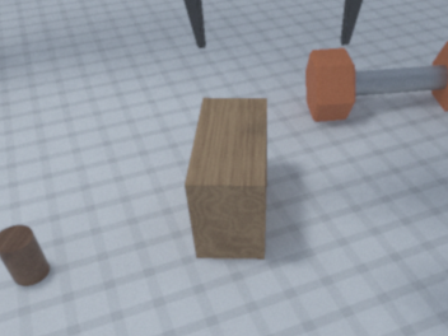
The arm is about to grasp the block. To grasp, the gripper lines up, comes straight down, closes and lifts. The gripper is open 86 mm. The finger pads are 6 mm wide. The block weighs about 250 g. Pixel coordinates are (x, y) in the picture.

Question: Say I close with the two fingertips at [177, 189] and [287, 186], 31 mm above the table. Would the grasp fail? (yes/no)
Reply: no
